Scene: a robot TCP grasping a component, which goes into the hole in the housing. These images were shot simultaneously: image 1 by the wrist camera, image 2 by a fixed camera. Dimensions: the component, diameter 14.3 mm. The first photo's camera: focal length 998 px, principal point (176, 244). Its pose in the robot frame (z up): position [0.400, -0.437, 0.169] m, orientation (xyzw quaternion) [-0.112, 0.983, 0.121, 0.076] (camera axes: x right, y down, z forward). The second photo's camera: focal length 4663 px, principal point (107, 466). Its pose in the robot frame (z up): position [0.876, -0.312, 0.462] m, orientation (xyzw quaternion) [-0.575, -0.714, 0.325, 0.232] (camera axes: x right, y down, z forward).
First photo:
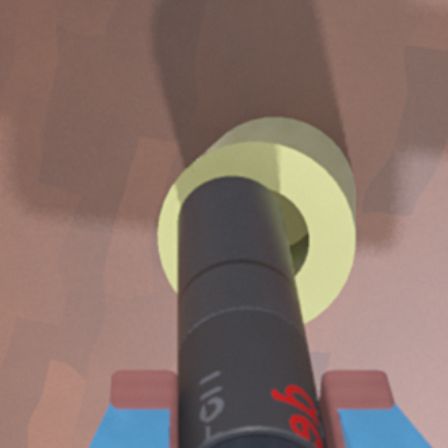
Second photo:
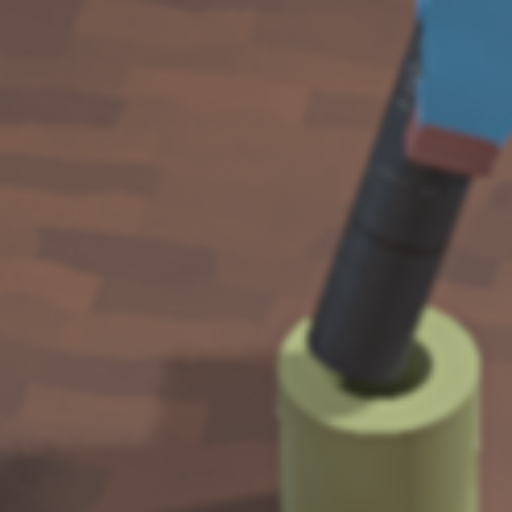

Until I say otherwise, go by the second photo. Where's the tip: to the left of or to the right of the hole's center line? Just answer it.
Left
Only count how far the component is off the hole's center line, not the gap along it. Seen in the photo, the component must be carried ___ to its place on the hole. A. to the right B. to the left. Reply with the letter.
A
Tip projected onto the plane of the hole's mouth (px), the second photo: (353, 379)
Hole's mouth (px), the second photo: (378, 364)
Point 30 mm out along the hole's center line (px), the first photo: (227, 299)
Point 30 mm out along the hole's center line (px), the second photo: (378, 196)
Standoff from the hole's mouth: 4.5 mm
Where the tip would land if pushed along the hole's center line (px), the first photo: (234, 215)
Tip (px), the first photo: (230, 221)
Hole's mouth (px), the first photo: (254, 240)
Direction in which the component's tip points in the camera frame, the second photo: [-0.27, 0.80, 0.53]
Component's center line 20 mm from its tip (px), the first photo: (238, 305)
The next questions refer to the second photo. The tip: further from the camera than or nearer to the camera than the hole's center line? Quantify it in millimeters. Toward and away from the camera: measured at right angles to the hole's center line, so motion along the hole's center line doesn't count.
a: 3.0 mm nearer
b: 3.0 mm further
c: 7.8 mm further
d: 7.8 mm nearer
a
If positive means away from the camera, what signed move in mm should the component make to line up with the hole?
+3.0 mm
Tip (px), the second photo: (353, 354)
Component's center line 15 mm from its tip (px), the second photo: (386, 263)
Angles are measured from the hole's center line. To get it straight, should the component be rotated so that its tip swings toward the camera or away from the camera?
Away from the camera
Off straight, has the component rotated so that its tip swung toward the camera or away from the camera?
Toward the camera
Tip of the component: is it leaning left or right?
Left.
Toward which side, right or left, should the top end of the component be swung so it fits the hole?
left
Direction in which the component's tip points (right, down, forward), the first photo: [0.00, -0.51, 0.86]
